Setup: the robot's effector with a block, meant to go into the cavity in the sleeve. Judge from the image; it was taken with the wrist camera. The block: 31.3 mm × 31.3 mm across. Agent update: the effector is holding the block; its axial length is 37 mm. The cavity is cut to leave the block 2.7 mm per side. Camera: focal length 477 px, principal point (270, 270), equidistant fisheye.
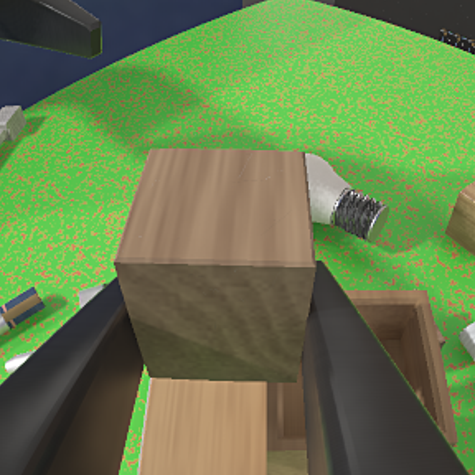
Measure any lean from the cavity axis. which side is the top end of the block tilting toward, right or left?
right

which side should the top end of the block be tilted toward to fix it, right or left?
left

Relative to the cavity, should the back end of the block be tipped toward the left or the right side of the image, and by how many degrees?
Toward the left side, 2 degrees

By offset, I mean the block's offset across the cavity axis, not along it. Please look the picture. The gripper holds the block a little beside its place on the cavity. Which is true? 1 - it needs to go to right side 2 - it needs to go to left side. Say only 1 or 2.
1

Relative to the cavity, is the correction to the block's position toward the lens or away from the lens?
Toward the lens

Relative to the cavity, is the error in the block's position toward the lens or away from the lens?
Away from the lens

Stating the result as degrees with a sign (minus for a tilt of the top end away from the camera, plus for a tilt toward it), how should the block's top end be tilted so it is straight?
+3°

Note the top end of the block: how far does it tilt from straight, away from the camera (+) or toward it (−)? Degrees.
3°

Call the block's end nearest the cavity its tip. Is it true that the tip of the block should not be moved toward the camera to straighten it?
Yes
